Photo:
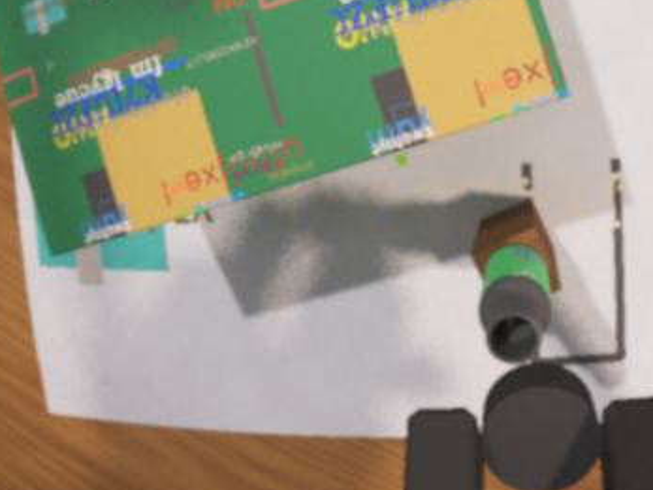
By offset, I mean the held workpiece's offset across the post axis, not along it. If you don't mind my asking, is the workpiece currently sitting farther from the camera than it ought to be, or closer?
closer

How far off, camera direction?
1 mm too close to the camera.

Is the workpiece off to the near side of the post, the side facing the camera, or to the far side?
near

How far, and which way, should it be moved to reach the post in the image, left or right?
4 mm left

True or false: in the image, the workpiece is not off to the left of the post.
True

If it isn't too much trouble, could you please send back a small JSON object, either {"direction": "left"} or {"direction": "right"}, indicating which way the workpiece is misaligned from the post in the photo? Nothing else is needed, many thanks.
{"direction": "right"}
